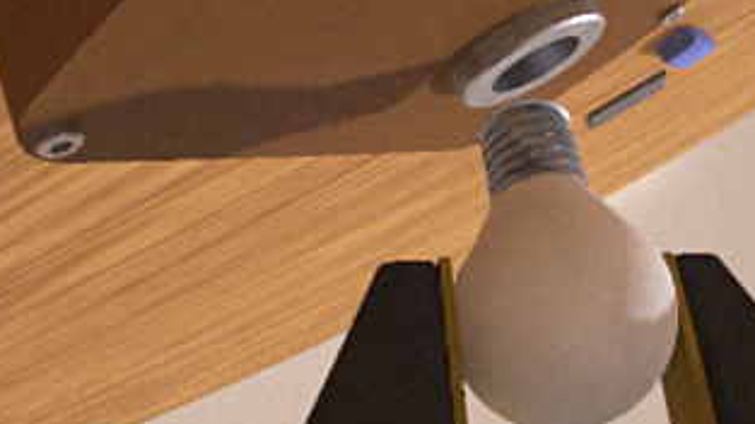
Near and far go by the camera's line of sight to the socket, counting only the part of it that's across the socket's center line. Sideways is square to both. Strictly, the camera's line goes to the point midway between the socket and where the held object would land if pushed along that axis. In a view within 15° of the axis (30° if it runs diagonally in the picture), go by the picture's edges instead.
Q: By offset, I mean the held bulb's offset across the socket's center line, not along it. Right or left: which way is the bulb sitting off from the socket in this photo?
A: left
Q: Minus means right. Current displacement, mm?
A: 5.2 mm
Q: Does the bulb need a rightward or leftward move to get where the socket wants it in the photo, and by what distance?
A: Rightward, 5.2 mm
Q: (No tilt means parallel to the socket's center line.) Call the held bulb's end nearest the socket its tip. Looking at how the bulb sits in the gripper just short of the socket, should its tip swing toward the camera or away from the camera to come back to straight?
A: Its tip should swing 29° toward the camera.
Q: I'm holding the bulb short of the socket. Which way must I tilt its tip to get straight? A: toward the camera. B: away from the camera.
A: A
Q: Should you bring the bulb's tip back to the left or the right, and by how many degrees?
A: The left, 12°
